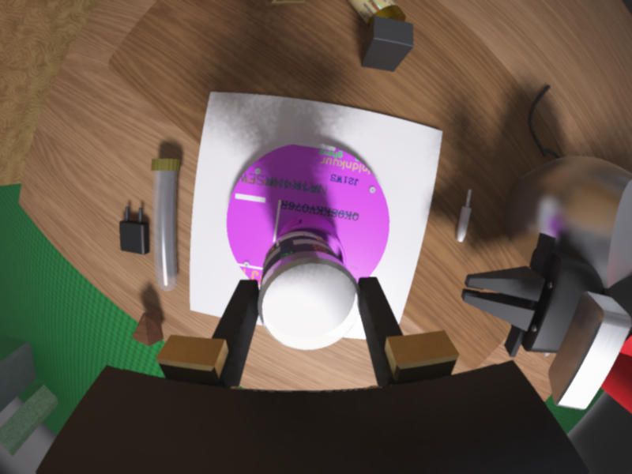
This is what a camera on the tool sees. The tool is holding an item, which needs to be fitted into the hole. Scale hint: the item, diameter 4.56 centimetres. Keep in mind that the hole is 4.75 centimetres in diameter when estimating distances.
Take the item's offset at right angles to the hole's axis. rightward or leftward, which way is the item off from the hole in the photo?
leftward
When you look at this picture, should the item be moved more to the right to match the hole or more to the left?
right
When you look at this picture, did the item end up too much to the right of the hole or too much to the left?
left
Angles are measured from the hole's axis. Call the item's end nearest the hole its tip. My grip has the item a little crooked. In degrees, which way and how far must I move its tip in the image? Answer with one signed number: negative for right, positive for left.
-8°
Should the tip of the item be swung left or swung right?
It should be swung right.
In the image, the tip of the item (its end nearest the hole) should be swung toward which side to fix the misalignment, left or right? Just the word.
right
